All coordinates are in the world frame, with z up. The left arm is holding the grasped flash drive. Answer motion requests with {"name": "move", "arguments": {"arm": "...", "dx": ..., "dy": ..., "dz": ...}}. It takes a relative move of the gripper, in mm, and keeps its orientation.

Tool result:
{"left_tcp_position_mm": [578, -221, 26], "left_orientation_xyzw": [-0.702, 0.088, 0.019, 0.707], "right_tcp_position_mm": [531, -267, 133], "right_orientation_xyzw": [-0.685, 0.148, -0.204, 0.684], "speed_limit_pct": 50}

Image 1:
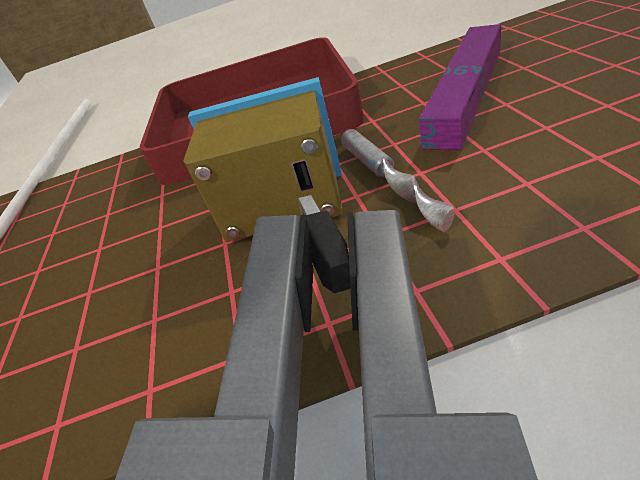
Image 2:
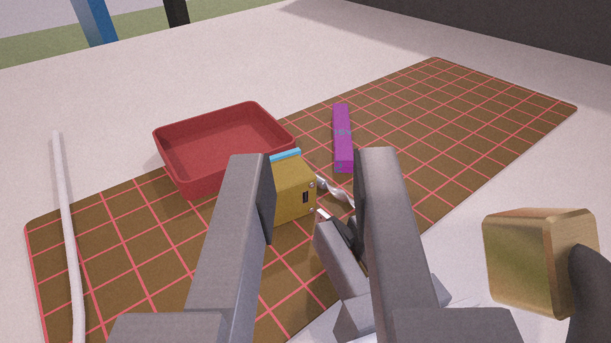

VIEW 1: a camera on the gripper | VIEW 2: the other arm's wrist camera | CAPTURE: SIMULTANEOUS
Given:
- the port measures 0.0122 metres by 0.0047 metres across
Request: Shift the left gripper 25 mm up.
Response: {"name": "move", "arguments": {"arm": "left", "dx": 0, "dy": 0, "dz": 25}}
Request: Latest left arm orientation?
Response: [-0.702, 0.088, 0.019, 0.707]
